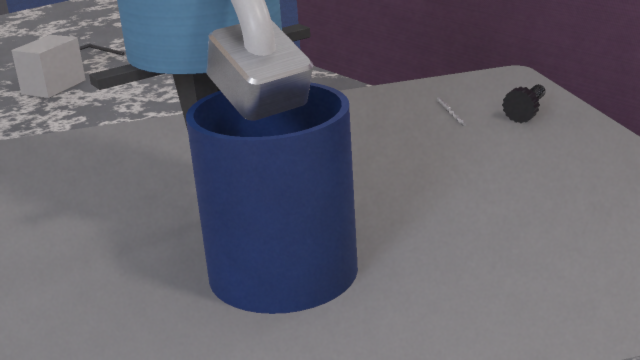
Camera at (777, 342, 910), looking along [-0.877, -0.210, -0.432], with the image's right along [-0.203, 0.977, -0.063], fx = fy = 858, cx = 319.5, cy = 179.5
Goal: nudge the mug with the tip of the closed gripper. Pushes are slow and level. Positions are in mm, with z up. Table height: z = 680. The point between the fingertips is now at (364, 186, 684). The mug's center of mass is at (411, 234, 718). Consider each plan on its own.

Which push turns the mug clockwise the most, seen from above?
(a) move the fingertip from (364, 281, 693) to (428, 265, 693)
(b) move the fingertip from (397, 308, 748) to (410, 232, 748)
(a)
